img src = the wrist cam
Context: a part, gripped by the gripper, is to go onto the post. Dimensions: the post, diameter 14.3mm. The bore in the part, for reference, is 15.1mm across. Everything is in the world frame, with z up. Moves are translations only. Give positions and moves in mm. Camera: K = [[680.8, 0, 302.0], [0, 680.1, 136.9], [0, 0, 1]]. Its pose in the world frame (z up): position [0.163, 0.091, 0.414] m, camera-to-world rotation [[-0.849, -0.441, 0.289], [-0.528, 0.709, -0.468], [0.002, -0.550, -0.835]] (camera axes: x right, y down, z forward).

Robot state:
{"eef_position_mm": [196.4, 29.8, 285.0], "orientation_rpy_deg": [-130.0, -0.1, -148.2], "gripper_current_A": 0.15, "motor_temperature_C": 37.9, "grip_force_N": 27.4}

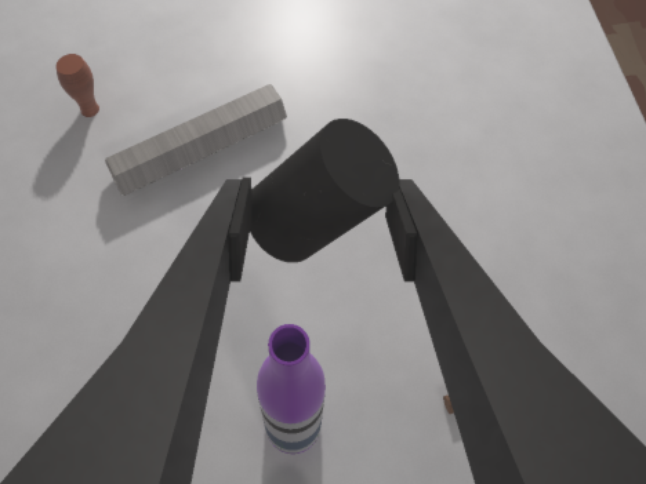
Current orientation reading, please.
[-130.0, -0.1, -148.2]
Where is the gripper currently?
[196.4, 29.8, 285.0]
